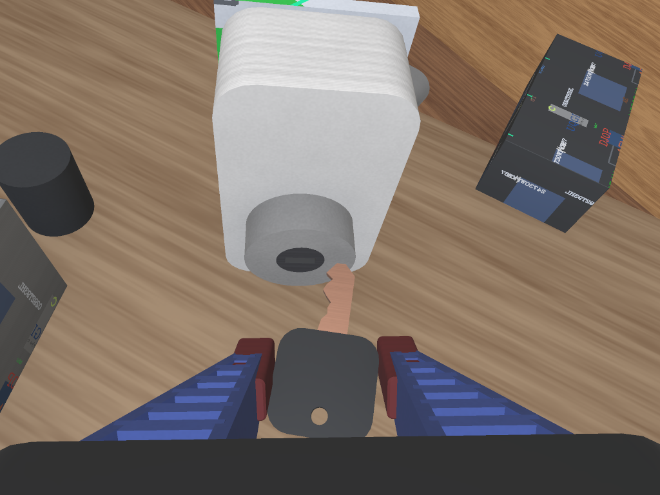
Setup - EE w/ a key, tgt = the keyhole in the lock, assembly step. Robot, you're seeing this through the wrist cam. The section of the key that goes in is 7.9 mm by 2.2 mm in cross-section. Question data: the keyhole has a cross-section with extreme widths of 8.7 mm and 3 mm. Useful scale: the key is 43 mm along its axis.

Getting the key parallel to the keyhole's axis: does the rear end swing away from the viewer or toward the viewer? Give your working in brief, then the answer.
If it were straight, the key would be seen about 60° from end-on
It's seen about 70° from end-on
Its rear end leans 70 - 60 = 10° away from the viewer, so its leading end points toward the viewer
Final answer: Toward
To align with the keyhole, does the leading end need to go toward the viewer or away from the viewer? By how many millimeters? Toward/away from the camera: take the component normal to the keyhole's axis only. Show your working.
Leading end at (341, 265), keyhole at (300, 260)
Gap along the axis ≈ 6.8 mm
Pushed straight in, it lands at (339, 243)
Its miss has a component of 15.1 px toward the viewer
Scale that way ≈ 1.86 px/mm
Offset = 15.1 / 1.86 = 8.1 mm
Final answer: 8.1 mm away
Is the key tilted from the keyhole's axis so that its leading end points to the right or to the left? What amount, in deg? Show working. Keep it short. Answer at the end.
Leading end at (341, 265)
30 mm back along its center line: (324, 380)
If it were straight, that would be at (349, 376)
The difference has a component of 24.1 px to the left
At about 4.21 px/mm, that's 24.1 / 4.21 = 5.7 mm
Its rear end leans asin(5.7 / 30) = 11° that way, so its leading end points to the right
Final answer: 11° right
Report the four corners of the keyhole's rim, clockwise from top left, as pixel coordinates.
(285, 257), (315, 258), (314, 263), (284, 262)
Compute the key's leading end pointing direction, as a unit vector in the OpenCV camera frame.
[0.15, -0.92, 0.37]
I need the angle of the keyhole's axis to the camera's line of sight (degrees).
60
